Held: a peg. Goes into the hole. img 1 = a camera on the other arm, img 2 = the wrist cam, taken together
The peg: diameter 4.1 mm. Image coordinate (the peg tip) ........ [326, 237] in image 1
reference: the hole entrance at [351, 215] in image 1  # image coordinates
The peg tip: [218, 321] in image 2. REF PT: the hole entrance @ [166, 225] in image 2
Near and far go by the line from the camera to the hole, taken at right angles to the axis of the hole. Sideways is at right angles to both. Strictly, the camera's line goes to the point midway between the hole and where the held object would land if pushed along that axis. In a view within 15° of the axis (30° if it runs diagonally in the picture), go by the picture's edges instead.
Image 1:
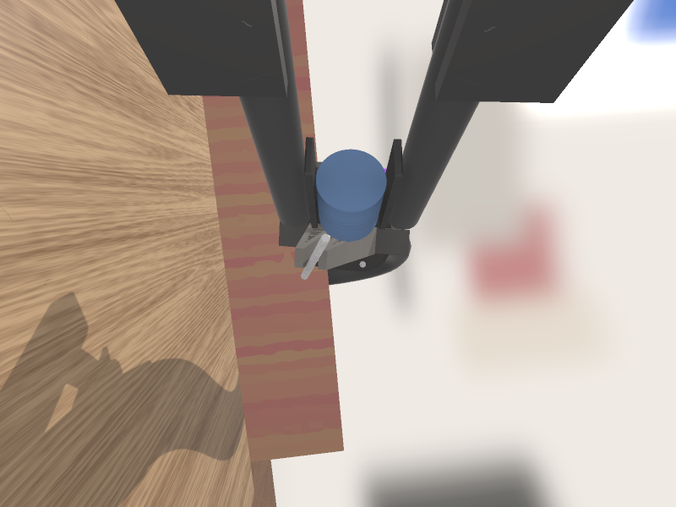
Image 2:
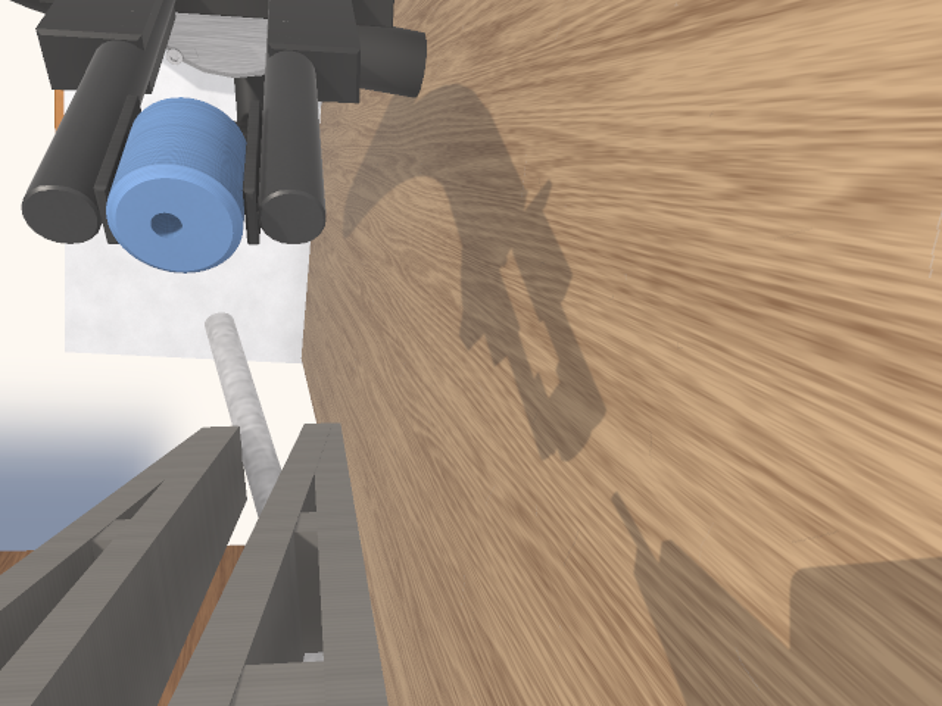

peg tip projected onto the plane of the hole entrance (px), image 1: [324, 211]
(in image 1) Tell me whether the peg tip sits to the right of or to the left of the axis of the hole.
left
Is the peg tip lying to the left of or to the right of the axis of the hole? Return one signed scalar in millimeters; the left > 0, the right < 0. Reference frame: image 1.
10.1
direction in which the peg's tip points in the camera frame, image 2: [-0.41, -0.70, 0.59]
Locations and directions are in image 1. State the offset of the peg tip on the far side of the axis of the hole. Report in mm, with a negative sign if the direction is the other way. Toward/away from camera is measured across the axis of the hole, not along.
1.2
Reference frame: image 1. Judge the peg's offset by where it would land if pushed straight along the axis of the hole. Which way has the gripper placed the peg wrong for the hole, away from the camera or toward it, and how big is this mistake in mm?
Away from the camera, 1.2 mm.
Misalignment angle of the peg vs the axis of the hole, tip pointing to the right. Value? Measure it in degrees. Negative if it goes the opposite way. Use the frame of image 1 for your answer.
14
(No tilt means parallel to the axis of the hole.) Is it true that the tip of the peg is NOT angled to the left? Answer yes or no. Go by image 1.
yes
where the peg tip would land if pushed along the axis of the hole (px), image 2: [229, 219]
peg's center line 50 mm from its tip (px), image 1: [305, 274]
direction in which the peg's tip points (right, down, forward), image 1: [0.26, -0.37, -0.89]
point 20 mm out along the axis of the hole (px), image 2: [150, 299]
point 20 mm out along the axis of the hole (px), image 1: [349, 235]
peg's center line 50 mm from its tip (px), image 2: [316, 647]
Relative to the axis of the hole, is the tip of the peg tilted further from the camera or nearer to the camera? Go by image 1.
further
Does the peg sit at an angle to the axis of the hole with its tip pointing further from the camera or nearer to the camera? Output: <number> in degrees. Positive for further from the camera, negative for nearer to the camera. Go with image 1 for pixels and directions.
4
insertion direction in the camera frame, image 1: [0.01, -0.32, -0.95]
